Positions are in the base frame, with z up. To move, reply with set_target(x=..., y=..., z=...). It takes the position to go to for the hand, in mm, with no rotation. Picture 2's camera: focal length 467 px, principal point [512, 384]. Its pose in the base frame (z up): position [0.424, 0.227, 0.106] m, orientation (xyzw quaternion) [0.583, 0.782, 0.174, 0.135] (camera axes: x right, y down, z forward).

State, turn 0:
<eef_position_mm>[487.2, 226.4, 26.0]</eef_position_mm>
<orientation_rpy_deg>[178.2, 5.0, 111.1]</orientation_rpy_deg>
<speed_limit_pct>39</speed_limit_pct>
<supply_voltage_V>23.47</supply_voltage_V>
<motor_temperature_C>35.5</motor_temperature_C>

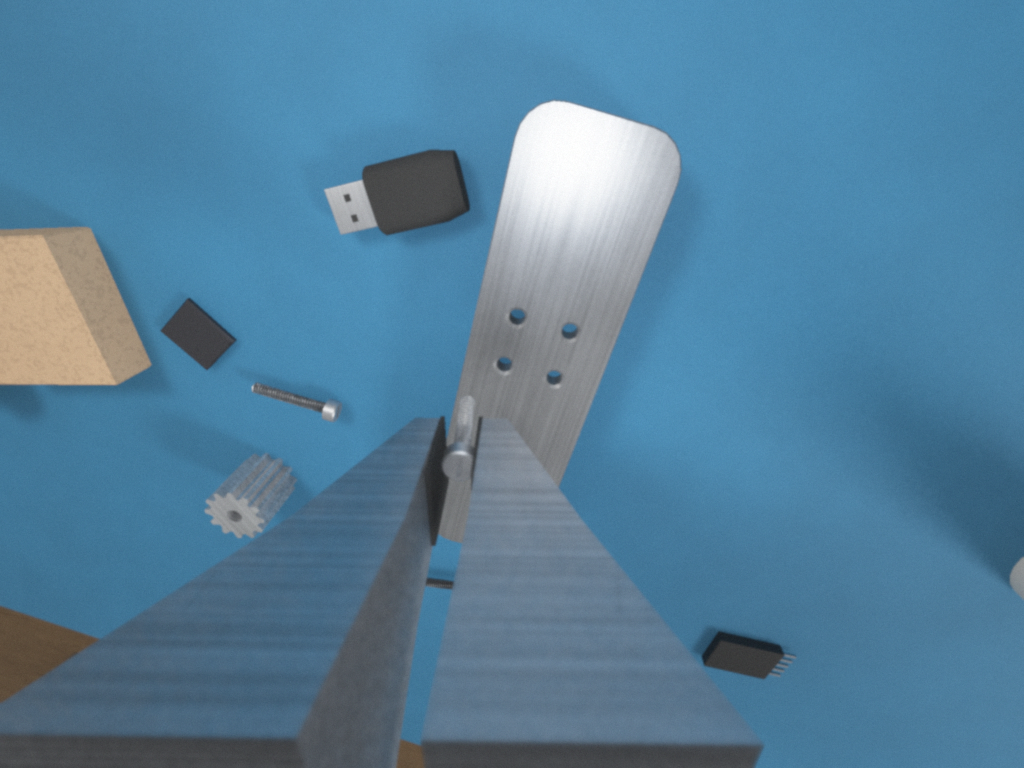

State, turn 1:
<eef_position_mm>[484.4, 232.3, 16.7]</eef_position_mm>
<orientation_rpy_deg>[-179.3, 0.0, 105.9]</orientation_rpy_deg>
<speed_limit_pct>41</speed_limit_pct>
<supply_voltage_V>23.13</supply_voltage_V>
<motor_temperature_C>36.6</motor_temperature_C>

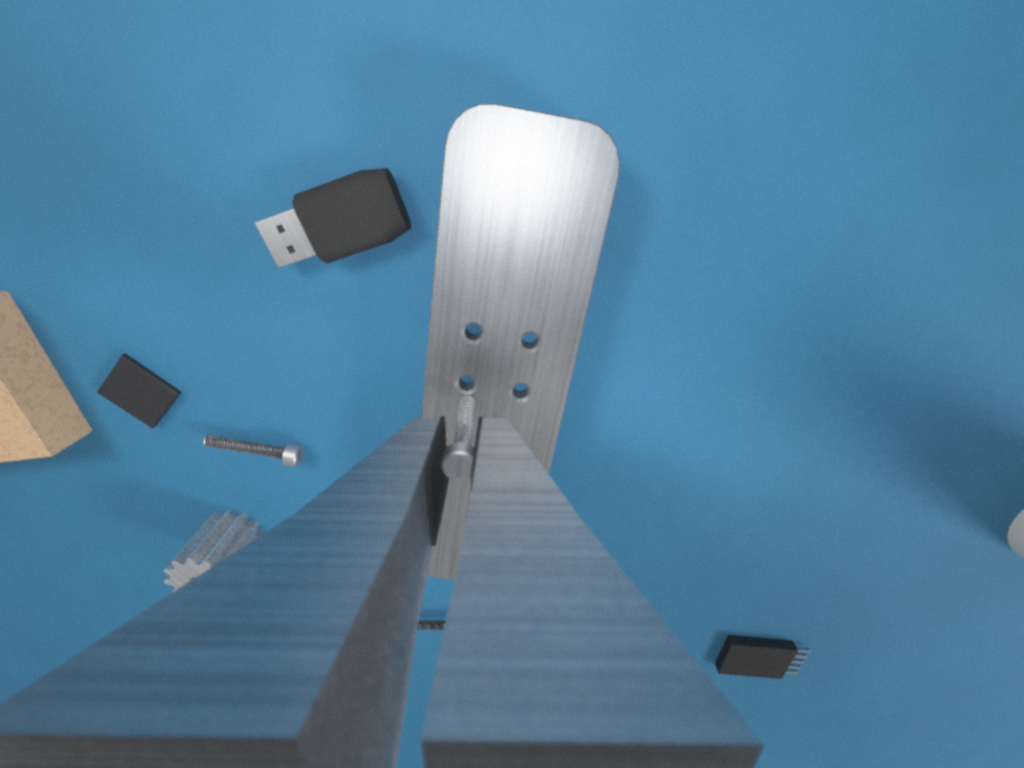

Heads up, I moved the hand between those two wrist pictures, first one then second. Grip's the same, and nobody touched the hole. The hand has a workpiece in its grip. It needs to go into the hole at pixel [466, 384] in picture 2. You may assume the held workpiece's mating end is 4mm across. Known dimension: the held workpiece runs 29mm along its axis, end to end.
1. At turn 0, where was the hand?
[487.2, 226.4, 26.0]
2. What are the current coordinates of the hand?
[484.4, 232.3, 16.7]
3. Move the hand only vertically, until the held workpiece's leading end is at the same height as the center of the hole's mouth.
set_target(x=484.4, y=232.3, z=14.5)
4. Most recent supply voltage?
23.13 V
